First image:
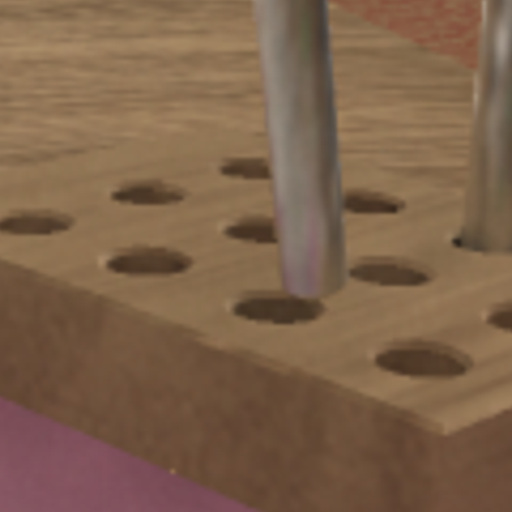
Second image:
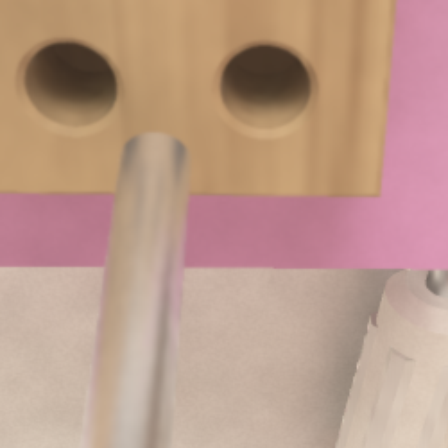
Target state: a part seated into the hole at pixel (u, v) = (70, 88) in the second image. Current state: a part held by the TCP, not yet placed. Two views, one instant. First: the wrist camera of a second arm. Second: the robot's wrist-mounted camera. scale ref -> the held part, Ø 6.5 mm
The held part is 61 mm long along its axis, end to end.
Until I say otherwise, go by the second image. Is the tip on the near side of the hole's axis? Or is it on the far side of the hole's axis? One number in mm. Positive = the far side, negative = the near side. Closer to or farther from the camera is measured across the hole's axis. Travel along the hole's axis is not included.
1
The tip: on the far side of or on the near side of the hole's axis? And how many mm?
1 mm to the far side
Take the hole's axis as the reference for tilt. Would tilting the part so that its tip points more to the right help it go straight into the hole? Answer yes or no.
yes
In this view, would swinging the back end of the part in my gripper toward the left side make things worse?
No
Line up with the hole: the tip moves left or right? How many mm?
9 mm left
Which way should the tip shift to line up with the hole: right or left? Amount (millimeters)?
9 mm left
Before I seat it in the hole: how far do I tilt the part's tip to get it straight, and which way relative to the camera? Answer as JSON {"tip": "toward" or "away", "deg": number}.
{"tip": "away", "deg": 12}
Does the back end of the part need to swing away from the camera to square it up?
No
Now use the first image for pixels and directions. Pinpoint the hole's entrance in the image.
(275, 306)
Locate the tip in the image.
(315, 287)
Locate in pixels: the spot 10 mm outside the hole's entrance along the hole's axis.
(281, 210)
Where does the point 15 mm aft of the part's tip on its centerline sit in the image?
(303, 144)
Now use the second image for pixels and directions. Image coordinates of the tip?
(156, 154)
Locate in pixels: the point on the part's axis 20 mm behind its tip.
(139, 320)
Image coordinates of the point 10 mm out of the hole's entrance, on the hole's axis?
(51, 137)
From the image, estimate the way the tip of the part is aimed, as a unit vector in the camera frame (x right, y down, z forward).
[-0.03, -0.74, 0.68]
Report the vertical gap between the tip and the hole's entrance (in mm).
5
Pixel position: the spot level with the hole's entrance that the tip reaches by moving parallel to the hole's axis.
(161, 128)
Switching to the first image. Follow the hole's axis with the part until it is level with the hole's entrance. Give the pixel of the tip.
(311, 338)
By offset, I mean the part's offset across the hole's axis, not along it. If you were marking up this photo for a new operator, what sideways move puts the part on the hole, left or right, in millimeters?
Left, 4 mm
